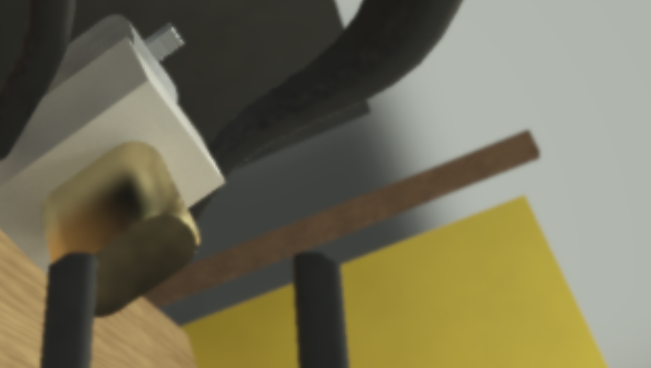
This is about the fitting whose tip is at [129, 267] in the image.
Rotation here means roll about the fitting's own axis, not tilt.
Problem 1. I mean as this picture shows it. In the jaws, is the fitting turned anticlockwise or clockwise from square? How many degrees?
23° clockwise
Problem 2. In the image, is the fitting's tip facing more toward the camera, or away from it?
Toward
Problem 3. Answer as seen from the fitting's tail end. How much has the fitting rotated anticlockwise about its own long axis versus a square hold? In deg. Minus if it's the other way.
+23
